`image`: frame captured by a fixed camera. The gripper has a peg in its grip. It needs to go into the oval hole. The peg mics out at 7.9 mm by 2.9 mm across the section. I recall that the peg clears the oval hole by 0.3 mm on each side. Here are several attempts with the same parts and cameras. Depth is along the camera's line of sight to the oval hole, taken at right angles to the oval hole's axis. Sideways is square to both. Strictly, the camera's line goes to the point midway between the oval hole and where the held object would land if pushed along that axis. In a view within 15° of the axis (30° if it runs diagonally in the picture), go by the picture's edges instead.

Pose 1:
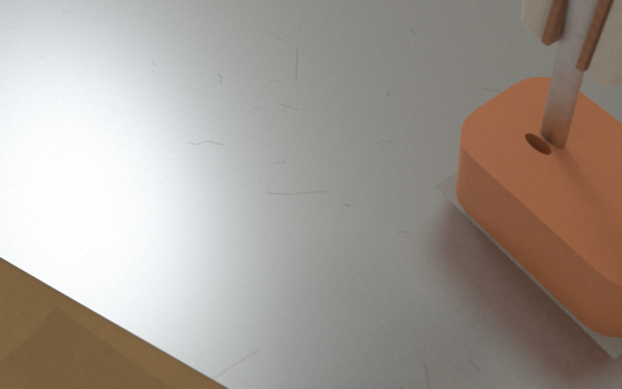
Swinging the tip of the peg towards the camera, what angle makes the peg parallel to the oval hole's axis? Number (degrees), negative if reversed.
2.4

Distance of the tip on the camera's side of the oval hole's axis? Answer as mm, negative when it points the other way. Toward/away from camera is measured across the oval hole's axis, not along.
-2.2

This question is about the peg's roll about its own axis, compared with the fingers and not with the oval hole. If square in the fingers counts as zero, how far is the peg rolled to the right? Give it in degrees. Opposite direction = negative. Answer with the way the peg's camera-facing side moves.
4.3

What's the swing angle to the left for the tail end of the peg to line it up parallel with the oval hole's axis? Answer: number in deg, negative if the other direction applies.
-0.3

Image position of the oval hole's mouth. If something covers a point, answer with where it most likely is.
(538, 143)

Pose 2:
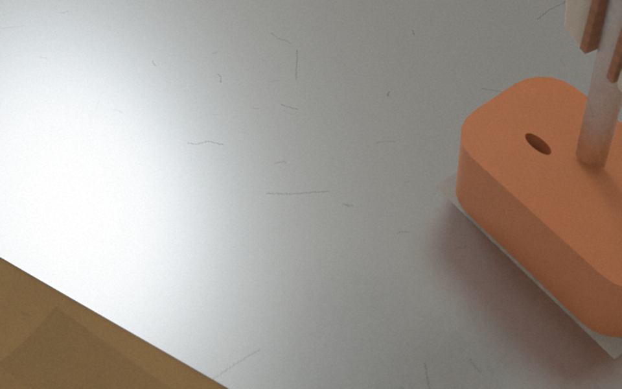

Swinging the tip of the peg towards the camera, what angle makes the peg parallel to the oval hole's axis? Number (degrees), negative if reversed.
-1.6

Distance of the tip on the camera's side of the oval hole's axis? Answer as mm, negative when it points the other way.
2.2

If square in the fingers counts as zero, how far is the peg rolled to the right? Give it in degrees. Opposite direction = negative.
28.1

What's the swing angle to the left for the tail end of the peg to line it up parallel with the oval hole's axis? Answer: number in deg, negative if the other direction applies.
-2.5

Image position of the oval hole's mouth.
(538, 143)

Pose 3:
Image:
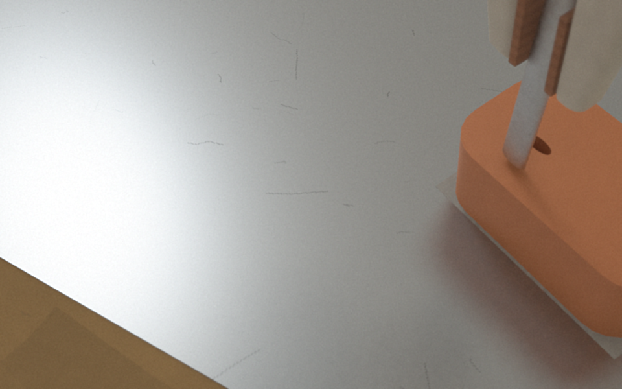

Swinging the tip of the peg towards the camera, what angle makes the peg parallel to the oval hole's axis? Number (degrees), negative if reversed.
0.9

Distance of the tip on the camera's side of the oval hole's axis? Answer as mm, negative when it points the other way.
7.6

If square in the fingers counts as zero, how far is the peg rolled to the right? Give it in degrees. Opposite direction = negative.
0.1

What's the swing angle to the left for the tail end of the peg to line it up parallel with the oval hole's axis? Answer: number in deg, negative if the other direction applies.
3.9

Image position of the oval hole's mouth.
(538, 143)
